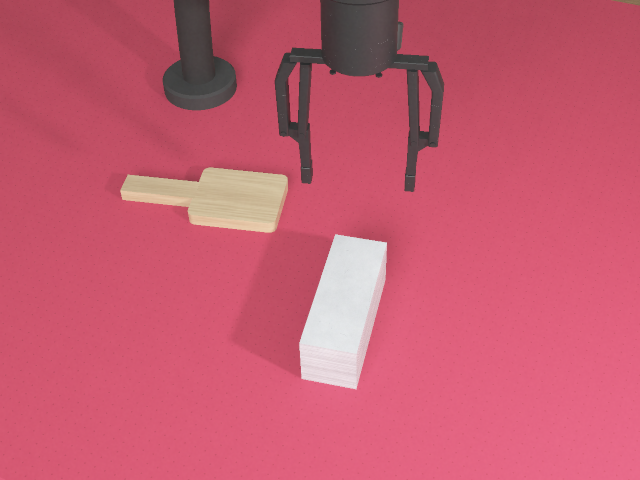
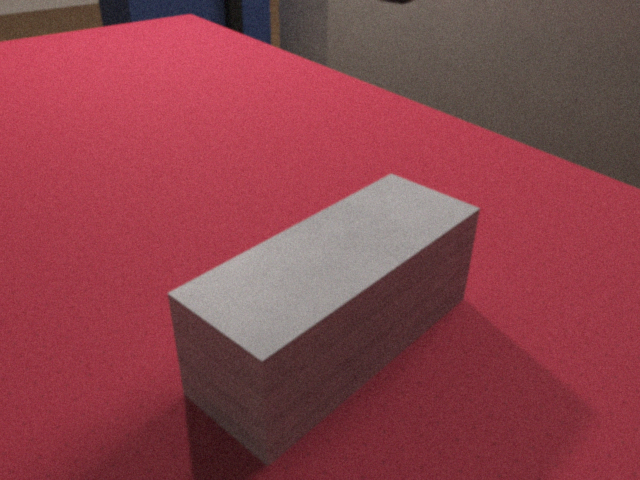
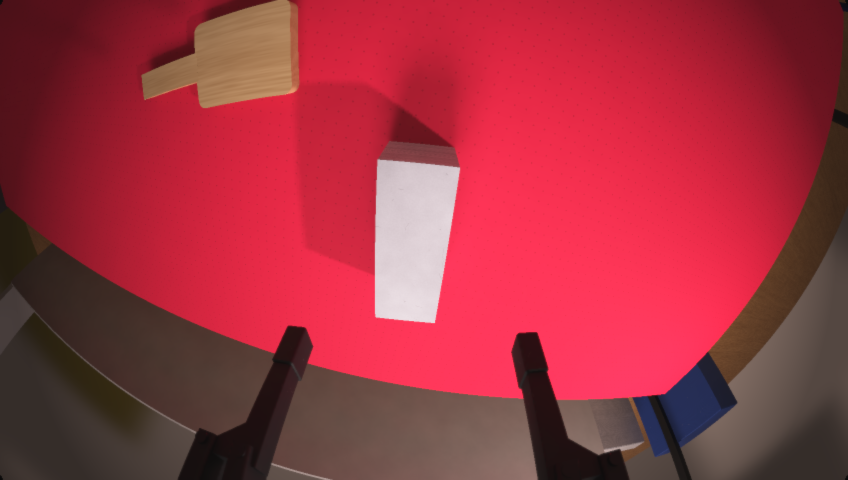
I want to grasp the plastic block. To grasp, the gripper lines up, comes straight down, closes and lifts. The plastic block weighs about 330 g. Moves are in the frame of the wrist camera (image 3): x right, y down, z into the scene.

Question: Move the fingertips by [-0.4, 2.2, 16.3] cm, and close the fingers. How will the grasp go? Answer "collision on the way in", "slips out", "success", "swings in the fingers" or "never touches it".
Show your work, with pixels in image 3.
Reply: Open fingertips: [371, 305] and [457, 306]
Their height above the table: 3.0 cm
Way in: clear.
The fingers overlap it by 2.3 cm from their tips.
They meet a corner or a slope.
That's too steep for friction to hold.
Answer: slips out

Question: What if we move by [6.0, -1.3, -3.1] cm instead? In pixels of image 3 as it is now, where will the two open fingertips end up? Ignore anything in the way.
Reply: [481, 332] and [689, 312]
